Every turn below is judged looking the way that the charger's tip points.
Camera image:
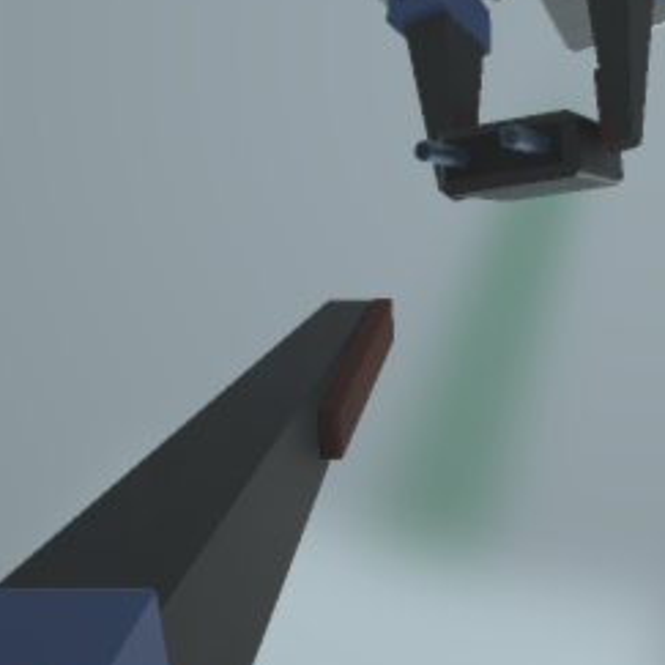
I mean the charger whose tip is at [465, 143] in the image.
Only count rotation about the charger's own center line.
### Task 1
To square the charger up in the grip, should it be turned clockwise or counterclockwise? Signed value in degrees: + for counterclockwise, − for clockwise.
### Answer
-7
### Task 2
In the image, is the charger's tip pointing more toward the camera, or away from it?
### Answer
toward
